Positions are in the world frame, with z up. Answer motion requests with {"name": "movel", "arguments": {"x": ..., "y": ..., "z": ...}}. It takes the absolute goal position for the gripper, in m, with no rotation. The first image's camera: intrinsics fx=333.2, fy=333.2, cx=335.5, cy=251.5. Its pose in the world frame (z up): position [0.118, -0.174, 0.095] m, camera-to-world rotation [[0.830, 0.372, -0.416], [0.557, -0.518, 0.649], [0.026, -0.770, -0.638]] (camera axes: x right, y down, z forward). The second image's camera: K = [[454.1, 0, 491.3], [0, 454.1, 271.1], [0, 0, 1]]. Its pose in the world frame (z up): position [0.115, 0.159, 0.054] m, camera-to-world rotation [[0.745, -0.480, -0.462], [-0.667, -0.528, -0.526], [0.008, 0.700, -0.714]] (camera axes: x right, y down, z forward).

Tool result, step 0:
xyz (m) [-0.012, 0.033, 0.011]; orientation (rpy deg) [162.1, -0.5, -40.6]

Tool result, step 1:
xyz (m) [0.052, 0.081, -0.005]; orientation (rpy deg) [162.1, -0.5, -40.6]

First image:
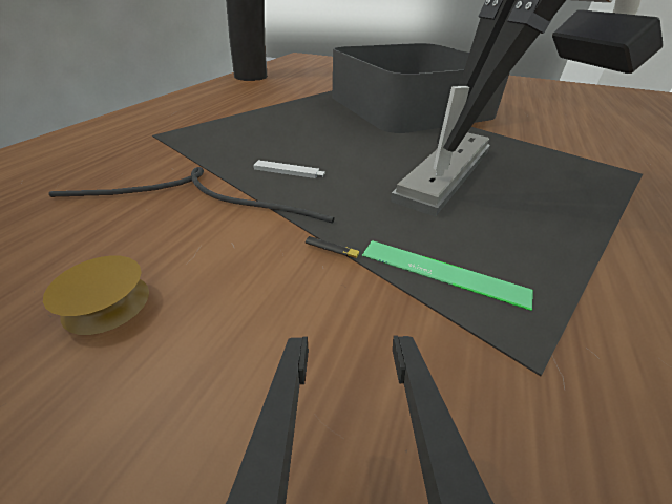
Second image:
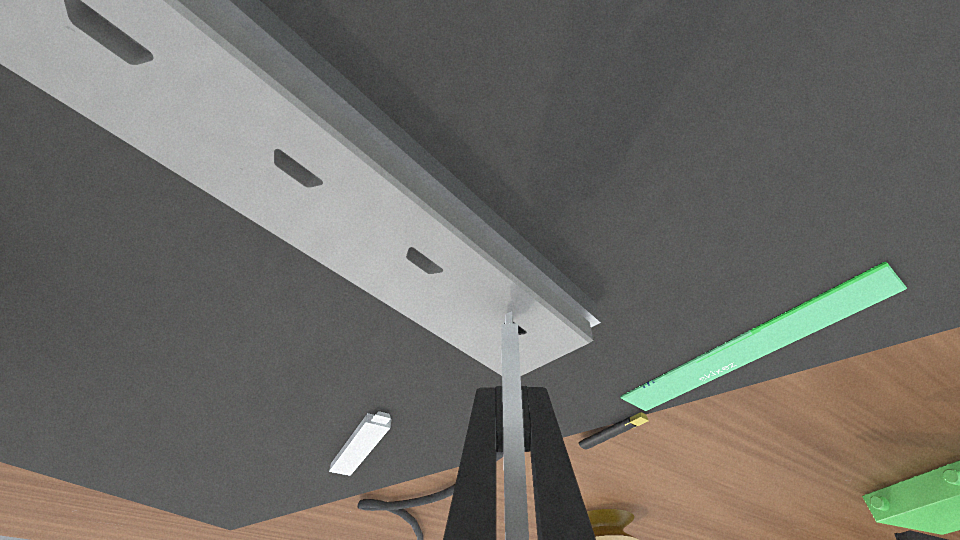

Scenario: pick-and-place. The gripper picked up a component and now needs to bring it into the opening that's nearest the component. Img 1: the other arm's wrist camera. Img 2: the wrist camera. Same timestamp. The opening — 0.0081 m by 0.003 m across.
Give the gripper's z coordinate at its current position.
-0.005
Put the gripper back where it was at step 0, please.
{"name": "movel", "arguments": {"x": -0.012, "y": 0.033, "z": 0.011}}
